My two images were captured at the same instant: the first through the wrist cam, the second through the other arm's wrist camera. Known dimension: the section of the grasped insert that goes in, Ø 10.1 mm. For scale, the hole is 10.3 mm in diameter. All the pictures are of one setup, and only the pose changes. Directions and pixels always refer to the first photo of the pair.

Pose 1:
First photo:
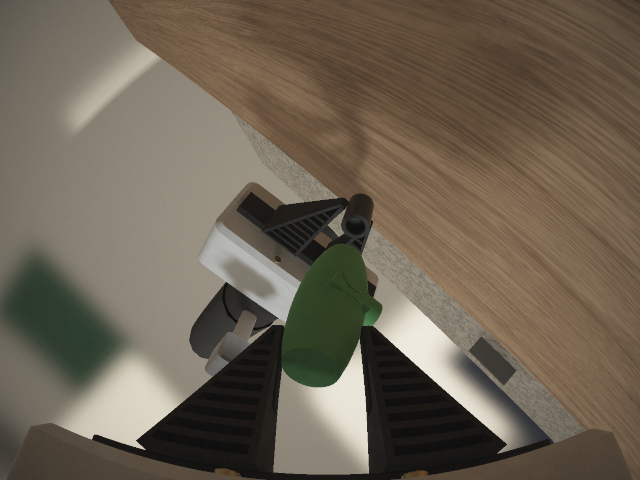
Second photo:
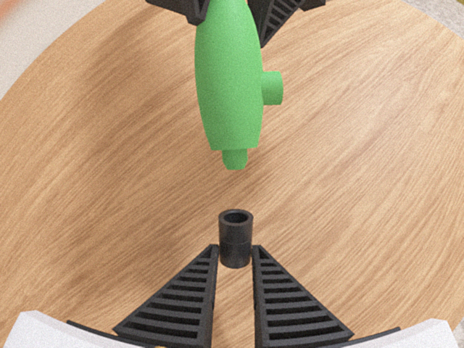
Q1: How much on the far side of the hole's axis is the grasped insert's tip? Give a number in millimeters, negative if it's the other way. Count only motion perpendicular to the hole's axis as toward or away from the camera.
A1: 1.0

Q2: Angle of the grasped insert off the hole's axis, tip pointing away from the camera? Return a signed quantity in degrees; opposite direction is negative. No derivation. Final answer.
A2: 10.3
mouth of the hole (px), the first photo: (355, 226)
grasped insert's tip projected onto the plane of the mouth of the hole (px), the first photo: (353, 227)
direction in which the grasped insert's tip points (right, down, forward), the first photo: [0.21, -0.43, 0.88]

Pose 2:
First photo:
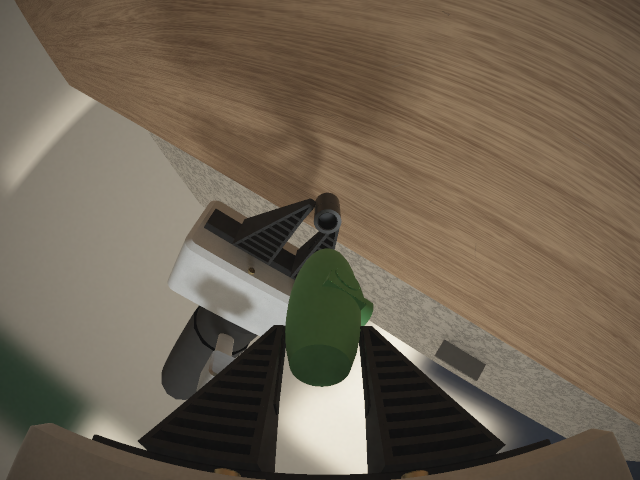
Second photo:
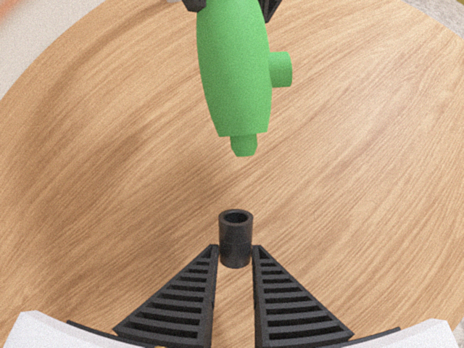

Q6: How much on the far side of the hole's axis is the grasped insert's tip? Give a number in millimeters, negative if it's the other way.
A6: 5.3

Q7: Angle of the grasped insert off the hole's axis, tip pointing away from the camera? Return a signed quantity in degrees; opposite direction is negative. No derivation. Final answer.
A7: 8.9
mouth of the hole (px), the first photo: (327, 221)
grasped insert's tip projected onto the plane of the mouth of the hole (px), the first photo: (327, 230)
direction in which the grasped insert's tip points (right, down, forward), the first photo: [0.05, -0.38, 0.92]

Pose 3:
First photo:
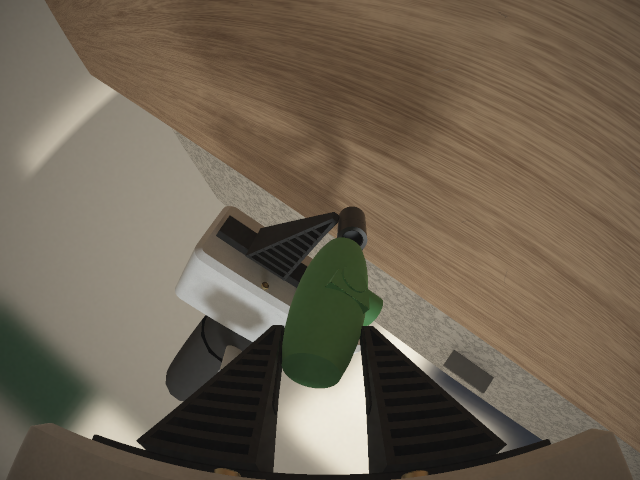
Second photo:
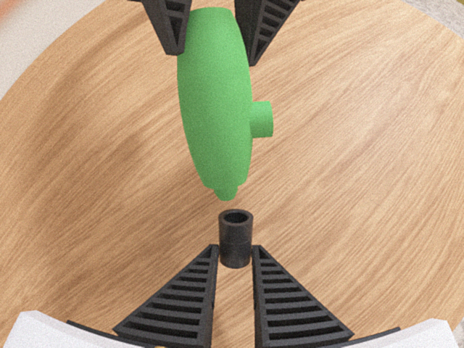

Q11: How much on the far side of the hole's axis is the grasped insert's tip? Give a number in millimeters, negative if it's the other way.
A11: -2.5

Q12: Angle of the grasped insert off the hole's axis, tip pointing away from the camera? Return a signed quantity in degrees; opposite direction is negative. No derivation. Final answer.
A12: 0.6
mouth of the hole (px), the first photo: (352, 240)
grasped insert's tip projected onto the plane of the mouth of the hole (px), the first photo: (345, 235)
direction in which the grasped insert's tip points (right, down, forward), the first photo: [0.20, -0.50, 0.84]
